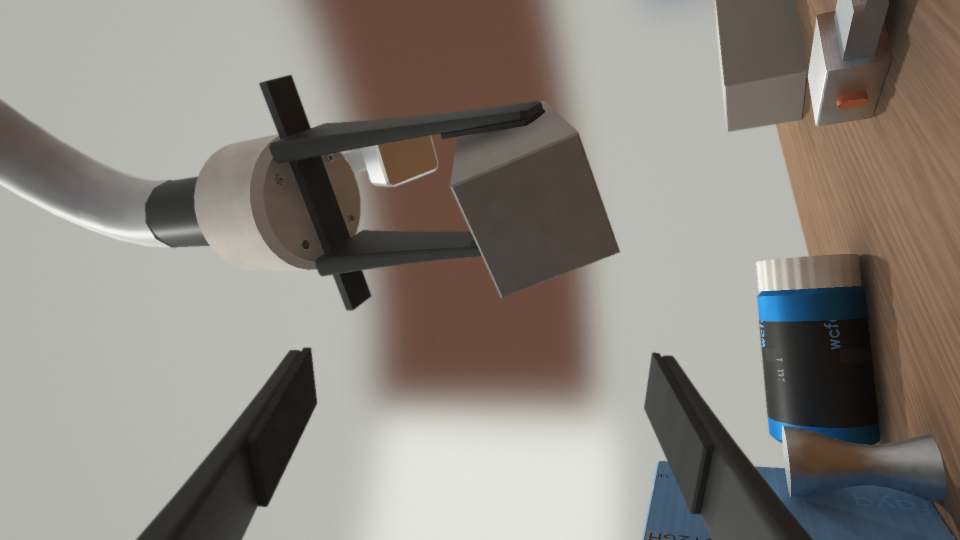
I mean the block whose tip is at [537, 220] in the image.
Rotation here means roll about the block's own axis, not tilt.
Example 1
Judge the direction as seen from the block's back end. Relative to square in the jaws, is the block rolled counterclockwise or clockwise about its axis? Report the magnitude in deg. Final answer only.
9° clockwise

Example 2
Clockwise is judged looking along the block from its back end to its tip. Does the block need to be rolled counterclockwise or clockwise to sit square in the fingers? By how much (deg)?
9° counterclockwise

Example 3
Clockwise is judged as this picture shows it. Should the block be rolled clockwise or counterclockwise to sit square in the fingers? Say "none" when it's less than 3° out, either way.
clockwise

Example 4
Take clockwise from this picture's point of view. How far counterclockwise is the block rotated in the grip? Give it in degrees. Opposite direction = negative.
9
